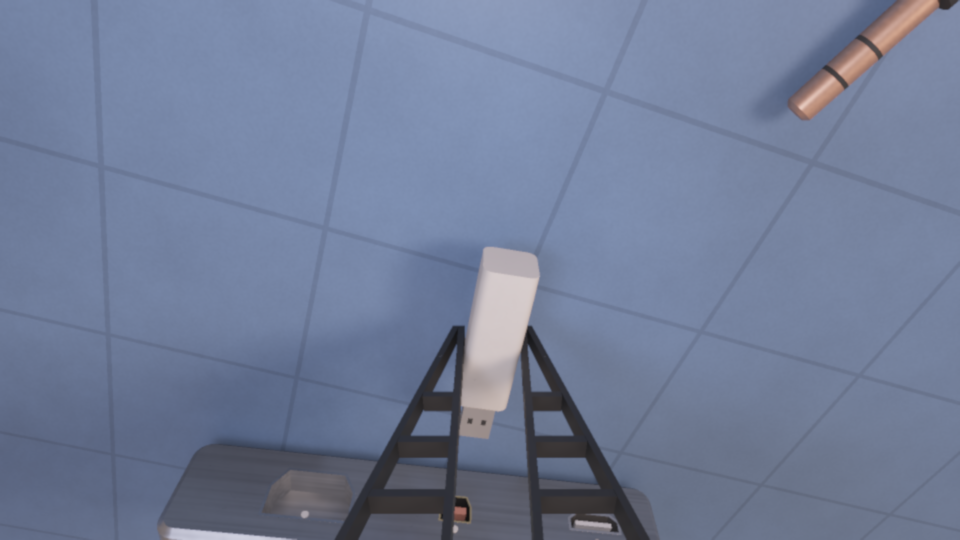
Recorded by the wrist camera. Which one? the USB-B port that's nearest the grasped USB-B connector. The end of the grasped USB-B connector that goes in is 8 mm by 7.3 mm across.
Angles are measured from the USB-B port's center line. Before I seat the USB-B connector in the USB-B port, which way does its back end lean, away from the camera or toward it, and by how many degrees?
Away from the camera, by 3.1 degrees.
